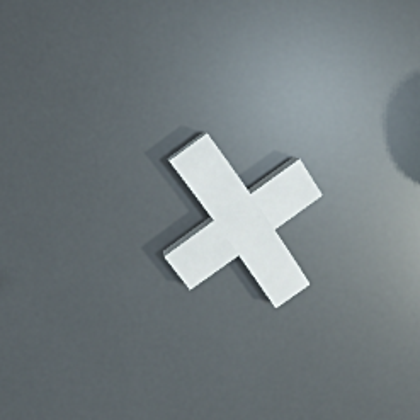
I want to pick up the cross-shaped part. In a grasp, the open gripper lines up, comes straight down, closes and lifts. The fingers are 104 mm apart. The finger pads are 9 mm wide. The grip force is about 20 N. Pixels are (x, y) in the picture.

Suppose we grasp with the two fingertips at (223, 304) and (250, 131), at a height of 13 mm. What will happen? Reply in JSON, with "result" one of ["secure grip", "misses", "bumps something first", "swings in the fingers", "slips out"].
{"result": "misses"}
